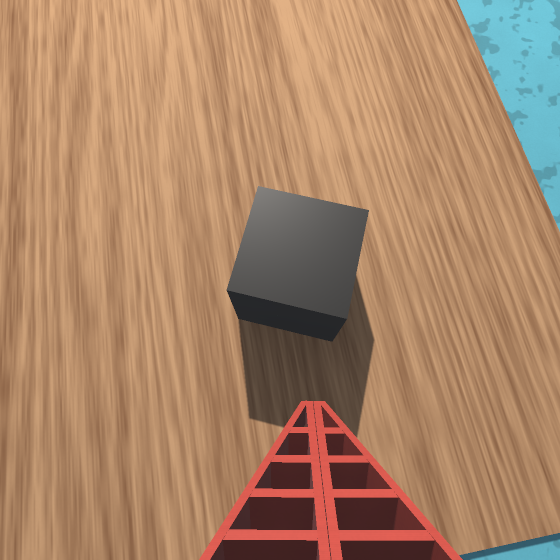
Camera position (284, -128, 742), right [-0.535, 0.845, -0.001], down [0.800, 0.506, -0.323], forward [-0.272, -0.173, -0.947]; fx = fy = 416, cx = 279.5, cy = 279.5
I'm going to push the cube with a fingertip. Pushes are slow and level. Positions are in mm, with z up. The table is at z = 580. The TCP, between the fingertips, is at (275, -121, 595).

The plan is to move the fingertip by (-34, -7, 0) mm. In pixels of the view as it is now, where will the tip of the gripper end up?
(343, 315)

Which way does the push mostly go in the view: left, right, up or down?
up

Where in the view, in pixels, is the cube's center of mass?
(297, 269)

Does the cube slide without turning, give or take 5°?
No.

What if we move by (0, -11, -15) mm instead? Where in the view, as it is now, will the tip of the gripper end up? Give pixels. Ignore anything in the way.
(285, 395)
